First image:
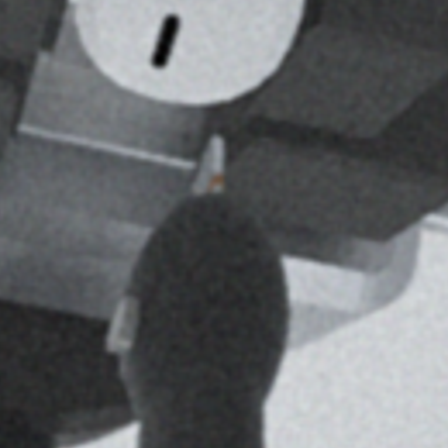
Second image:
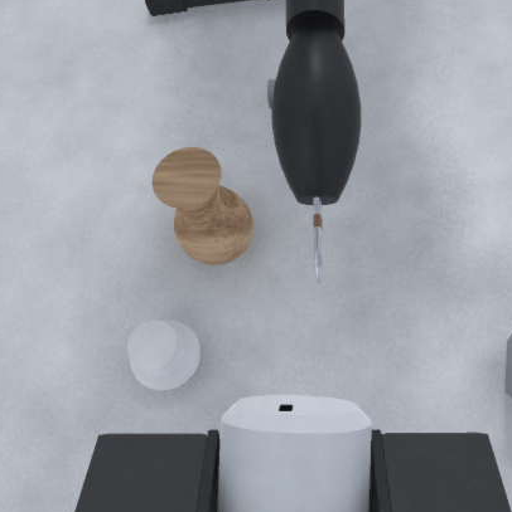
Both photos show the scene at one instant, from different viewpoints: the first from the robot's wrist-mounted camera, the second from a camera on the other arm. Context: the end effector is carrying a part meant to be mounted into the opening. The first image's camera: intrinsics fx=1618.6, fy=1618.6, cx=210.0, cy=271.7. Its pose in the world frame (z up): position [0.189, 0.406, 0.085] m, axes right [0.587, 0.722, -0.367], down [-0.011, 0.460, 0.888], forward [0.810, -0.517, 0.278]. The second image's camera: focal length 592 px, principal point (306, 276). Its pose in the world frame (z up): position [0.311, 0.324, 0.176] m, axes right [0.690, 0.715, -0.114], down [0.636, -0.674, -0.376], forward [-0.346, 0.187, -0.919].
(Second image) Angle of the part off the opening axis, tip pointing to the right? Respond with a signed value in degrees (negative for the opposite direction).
3
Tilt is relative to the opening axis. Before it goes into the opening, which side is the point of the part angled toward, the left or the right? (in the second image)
It's angled toward the right.
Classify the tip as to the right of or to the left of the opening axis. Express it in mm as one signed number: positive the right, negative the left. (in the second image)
3.4
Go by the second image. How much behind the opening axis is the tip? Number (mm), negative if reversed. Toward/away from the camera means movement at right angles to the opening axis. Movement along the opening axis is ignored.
0.1
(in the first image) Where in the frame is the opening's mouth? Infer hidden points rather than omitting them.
(165, 42)
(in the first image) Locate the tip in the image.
(210, 149)
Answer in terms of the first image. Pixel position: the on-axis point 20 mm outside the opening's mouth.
(166, 179)
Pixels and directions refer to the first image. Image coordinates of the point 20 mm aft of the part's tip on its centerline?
(204, 314)
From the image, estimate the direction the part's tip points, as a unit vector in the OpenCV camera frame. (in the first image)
[0.02, -0.60, 0.80]
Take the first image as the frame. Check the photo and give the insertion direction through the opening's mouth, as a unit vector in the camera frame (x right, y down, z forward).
[-0.02, -0.61, 0.79]
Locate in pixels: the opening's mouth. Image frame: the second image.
(285, 407)
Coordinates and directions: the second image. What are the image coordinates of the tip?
(318, 282)
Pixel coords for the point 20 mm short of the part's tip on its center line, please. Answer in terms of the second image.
(316, 120)
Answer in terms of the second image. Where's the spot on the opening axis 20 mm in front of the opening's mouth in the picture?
(291, 240)
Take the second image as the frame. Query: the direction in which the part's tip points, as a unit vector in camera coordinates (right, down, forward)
[0.01, 1.00, -0.06]
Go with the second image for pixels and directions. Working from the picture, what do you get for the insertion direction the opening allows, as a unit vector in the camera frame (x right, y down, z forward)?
[-0.03, 1.00, -0.06]
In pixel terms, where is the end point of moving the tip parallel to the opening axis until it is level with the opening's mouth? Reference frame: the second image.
(314, 408)
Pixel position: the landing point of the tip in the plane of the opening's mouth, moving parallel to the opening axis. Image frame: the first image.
(205, 49)
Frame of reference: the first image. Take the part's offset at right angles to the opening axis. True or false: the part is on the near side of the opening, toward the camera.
False
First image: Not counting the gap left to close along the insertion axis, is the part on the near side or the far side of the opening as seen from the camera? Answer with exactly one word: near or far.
far
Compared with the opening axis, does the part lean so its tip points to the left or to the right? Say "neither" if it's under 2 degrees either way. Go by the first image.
Right
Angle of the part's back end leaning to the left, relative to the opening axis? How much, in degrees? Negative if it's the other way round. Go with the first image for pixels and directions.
2
